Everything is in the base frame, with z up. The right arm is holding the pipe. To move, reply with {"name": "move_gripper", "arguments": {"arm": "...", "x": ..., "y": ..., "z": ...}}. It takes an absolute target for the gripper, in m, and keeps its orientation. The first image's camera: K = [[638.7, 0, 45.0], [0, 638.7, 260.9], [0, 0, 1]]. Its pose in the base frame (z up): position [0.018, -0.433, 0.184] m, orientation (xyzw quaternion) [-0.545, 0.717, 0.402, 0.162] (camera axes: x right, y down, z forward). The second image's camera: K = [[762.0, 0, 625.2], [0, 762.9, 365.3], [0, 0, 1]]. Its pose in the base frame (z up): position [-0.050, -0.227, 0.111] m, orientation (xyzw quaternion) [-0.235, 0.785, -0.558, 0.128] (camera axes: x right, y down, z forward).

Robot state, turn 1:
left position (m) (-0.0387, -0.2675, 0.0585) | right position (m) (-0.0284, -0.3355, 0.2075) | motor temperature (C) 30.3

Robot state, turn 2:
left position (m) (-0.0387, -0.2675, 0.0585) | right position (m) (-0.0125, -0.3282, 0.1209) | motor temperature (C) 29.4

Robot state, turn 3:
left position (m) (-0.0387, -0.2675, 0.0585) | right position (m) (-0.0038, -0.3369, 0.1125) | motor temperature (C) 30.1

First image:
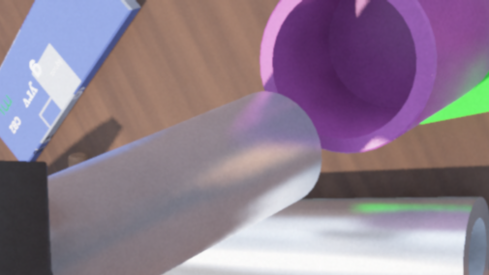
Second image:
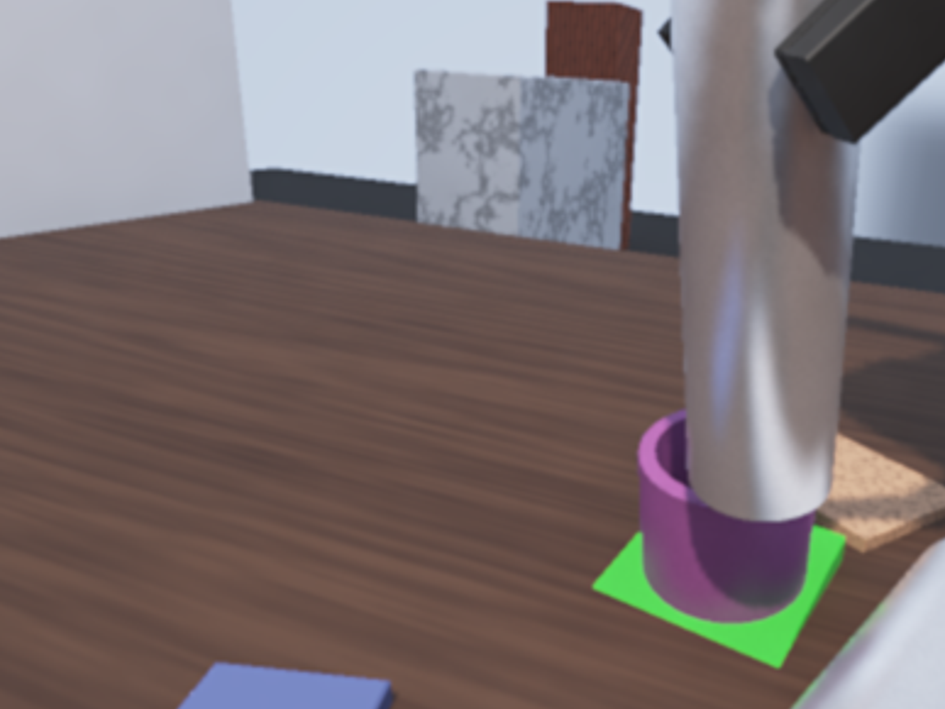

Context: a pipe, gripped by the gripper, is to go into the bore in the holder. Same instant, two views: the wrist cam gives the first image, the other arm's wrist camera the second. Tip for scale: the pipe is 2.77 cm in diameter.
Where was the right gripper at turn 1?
(-0.0284, -0.3355, 0.2075)
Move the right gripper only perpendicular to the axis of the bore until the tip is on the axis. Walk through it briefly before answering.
Now at (-0.0038, -0.3369, 0.1125)
Move by (0.0135, -0.0159, 0.0027)
x: -0.0038 + 0.0135 = 0.0097
y: -0.3369 - 0.0159 = -0.3528
z: 0.1125 + 0.0027 = 0.1152
Answer: {"name": "move_gripper", "arguments": {"arm": "right", "x": 0.0097, "y": -0.3528, "z": 0.1152}}
